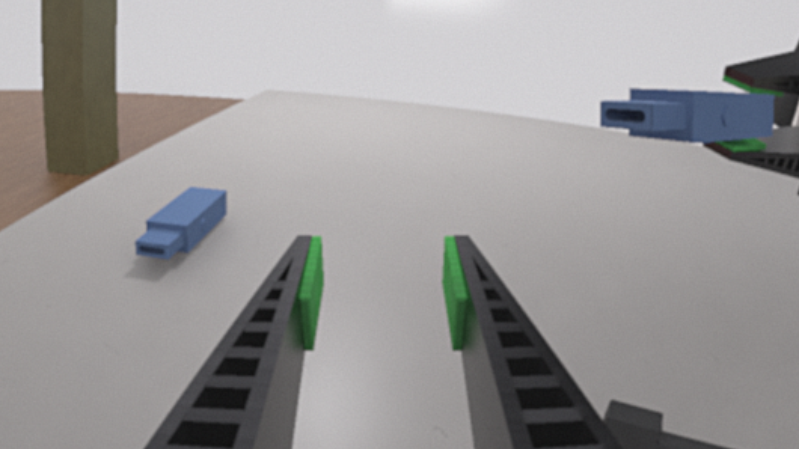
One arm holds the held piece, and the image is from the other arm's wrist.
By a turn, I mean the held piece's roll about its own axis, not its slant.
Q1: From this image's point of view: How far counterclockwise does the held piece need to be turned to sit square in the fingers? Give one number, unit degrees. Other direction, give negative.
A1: -18

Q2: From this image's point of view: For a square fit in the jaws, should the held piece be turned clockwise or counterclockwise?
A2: Clockwise

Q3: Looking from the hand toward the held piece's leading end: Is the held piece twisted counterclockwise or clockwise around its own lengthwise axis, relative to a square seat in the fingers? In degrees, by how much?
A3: Clockwise, 18°
